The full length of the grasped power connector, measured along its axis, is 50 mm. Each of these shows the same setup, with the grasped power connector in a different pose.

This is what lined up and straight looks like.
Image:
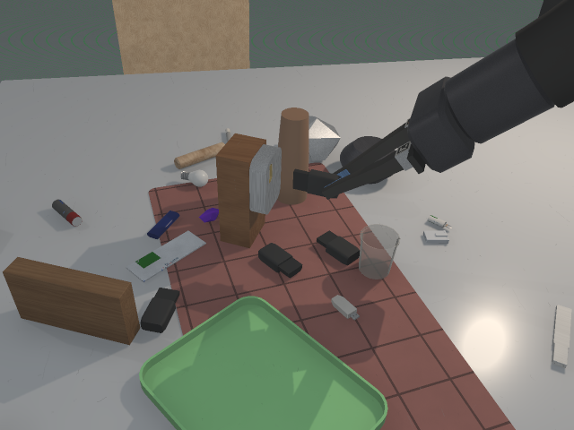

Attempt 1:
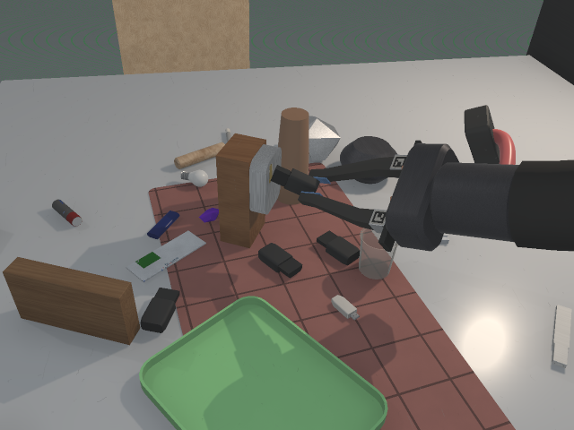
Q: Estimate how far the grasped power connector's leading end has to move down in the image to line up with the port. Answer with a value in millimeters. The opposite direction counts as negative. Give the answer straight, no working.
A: 1.7
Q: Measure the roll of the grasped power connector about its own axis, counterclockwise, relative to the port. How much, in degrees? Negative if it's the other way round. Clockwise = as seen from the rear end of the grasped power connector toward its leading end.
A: 14
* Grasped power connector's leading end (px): (274, 171)
